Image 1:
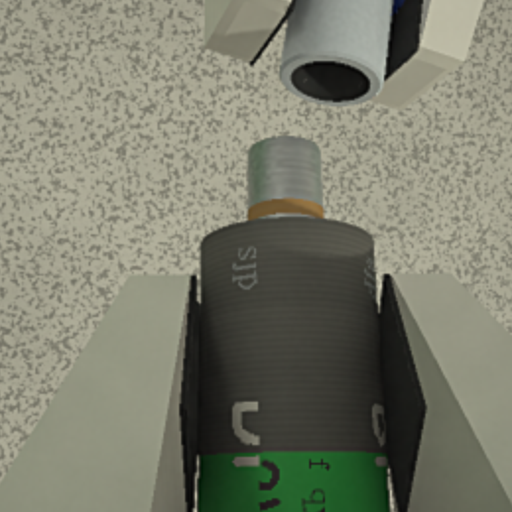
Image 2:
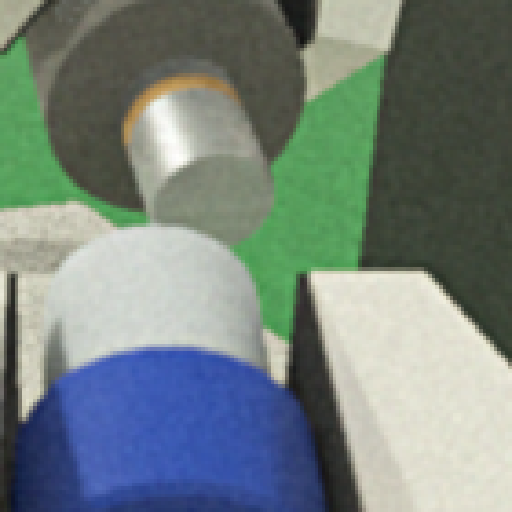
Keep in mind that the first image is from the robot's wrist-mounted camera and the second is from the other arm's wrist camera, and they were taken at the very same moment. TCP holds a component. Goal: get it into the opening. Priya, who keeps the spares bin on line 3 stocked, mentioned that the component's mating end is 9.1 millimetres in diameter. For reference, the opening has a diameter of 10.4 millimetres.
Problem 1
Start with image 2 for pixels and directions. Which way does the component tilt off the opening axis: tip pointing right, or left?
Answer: Right

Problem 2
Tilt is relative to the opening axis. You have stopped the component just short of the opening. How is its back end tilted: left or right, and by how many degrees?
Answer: Left, 8°

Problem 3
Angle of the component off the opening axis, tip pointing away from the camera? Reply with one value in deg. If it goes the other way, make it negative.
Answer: 5

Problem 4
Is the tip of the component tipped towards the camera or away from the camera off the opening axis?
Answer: Away
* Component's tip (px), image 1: [283, 151]
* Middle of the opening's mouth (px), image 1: [330, 82]
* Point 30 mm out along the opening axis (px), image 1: [299, 308]
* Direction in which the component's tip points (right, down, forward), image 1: [-0.01, -0.95, 0.31]
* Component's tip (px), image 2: [213, 204]
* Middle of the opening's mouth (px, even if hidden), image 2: [150, 309]
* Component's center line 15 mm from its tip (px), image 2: [169, 88]
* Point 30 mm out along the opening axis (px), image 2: [132, 81]
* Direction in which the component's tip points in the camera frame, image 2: [0.15, 0.64, -0.76]
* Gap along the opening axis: 11 mm
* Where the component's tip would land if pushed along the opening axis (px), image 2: [228, 304]
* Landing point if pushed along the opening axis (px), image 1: [296, 69]

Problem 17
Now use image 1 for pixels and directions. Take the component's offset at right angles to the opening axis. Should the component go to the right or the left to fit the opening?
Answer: It should go to the right.
